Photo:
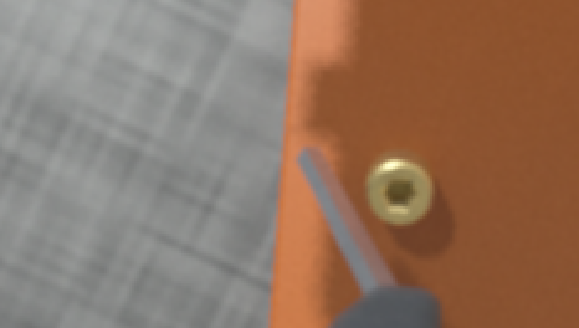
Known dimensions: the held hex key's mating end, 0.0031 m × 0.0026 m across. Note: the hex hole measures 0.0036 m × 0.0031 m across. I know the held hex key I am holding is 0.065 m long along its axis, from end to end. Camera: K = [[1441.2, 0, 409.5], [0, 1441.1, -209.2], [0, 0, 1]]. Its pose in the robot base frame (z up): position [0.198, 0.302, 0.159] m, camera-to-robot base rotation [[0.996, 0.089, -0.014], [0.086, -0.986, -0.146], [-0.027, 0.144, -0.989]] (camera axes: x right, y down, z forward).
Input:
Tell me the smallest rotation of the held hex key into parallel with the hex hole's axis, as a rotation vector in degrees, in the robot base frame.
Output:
[1, -17, 0]
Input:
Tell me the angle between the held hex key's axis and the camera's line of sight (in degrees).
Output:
25.3 deg
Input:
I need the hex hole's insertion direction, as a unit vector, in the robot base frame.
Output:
[0.00, 0.00, -1.00]
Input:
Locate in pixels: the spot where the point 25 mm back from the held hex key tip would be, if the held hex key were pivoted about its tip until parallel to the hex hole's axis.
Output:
(282, 273)
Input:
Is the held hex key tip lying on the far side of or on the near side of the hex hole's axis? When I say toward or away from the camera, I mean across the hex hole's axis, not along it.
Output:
Near side
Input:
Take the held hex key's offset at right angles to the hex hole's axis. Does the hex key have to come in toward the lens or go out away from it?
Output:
out
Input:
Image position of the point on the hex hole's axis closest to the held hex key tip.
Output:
(397, 225)
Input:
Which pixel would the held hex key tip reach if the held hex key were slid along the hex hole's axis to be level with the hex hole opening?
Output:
(316, 131)
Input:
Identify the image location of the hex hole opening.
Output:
(399, 195)
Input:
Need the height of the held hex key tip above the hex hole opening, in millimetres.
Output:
7 mm
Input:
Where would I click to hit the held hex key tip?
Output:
(310, 158)
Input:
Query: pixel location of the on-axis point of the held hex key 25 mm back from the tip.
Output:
(369, 268)
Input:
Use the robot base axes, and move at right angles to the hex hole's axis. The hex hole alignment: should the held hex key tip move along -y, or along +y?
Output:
-y
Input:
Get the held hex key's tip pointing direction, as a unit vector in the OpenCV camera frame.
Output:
[-0.27, -0.14, 0.95]
